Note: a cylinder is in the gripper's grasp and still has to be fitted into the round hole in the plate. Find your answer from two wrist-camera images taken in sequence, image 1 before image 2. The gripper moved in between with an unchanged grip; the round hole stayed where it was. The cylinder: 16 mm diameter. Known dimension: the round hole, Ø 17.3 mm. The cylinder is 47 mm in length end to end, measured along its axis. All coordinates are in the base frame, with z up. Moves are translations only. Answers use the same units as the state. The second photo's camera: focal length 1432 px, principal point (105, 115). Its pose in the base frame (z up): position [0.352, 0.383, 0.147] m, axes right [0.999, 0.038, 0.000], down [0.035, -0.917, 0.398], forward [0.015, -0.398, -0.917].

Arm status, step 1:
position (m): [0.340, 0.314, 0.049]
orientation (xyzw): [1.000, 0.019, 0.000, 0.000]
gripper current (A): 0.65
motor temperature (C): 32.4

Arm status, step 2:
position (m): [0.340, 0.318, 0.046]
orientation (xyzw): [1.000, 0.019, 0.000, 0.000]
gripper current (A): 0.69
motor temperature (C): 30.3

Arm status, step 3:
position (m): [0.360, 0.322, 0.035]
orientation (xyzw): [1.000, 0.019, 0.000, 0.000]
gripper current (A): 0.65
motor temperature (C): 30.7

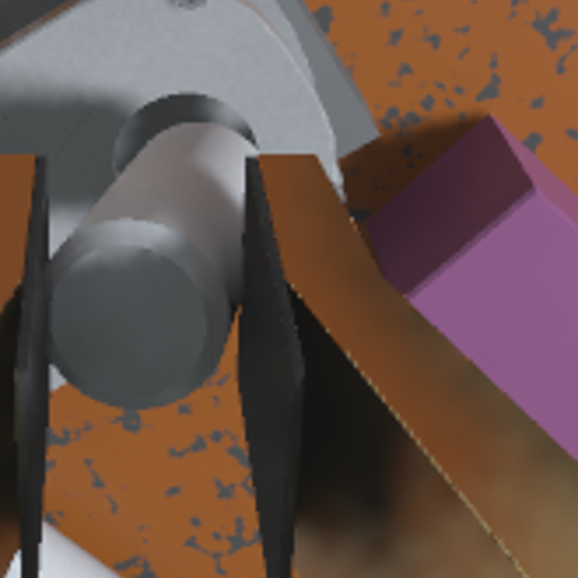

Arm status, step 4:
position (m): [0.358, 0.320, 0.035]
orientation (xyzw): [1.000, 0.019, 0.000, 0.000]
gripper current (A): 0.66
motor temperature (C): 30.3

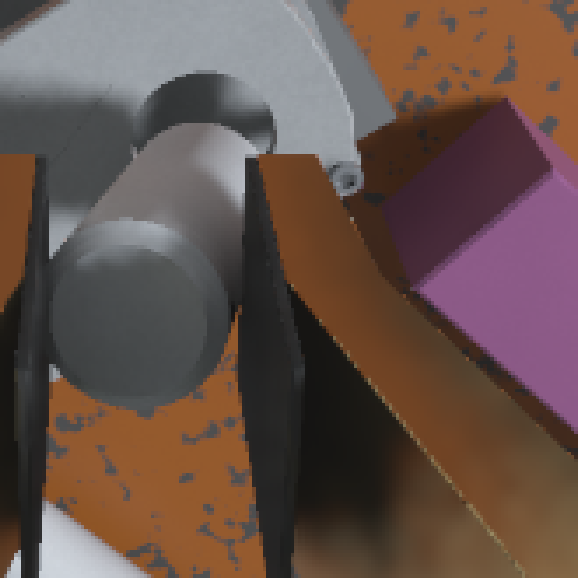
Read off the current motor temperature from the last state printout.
30.3 C
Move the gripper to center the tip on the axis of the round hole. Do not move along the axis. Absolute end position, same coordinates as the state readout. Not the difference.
[0.359, 0.321, 0.035]
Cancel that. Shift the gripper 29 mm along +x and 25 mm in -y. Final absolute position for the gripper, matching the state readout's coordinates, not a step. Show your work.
Now at [0.358, 0.320, 0.035]
Move by [0.029, -0.025, 0.000]
x: 0.358 + 0.029 = 0.387
y: 0.320 - 0.025 = 0.295
z: 0.035 + 0.000 = 0.035
=> [0.387, 0.295, 0.035]
